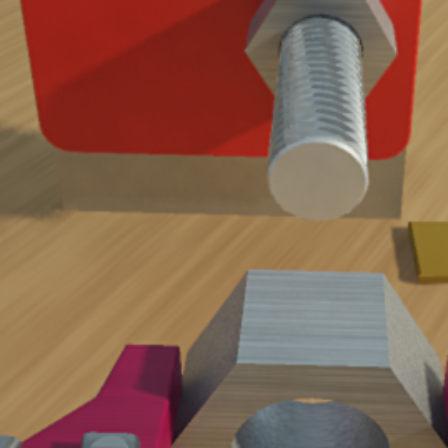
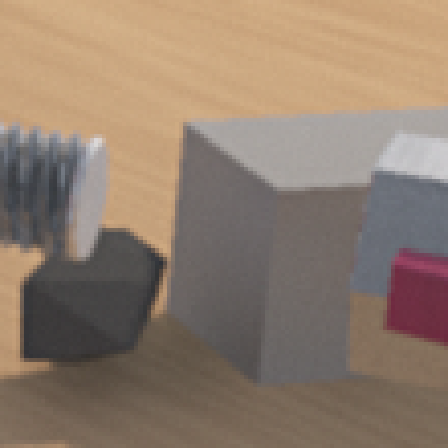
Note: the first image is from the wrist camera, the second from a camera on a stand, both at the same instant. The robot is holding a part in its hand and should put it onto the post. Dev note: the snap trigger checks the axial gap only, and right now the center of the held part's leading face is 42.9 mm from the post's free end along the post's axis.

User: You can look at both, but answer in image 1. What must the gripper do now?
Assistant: It's lined up and straight, so guide it straight on.
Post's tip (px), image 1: (317, 182)
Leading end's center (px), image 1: (313, 353)
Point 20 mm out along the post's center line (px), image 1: (315, 251)
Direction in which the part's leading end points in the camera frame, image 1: [0.02, -0.48, 0.88]
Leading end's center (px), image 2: (372, 250)
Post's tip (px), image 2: (92, 200)
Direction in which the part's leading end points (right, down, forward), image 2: [-0.91, -0.16, 0.37]
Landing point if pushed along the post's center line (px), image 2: (92, 200)
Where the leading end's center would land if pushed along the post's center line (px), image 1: (317, 181)
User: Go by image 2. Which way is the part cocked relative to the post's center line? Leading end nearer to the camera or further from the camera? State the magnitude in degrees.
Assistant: 0°
